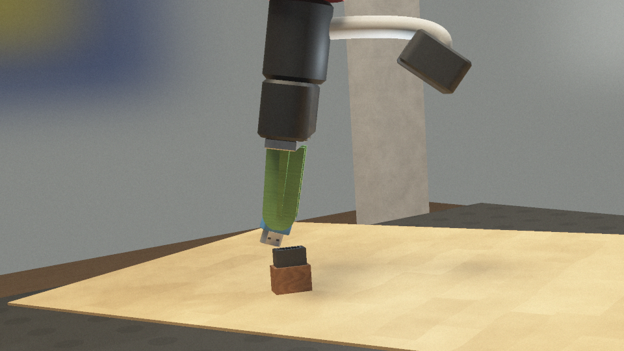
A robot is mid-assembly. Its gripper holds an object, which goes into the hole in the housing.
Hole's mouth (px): (289, 248)
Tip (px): (270, 244)
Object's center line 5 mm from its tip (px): (272, 237)
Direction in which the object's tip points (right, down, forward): [-0.28, 0.96, 0.06]
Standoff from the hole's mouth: 2.3 mm
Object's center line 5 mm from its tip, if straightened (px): (269, 237)
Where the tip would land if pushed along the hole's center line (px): (270, 248)

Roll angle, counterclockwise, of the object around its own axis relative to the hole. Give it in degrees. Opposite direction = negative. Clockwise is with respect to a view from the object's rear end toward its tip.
10

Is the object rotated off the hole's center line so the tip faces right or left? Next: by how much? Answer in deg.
20° left

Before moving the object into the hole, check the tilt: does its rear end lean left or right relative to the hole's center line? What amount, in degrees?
20° right

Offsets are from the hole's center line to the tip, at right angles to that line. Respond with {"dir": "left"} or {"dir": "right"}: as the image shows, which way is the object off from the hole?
{"dir": "left"}

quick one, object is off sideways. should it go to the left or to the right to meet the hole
to the right

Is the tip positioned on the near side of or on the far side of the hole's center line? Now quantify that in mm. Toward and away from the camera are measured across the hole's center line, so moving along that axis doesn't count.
Can't tell exactly from this view: somewhere between 2.0 mm to the near side and 13.0 mm to the far side. A closer look or another angle would help.
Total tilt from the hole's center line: 20°
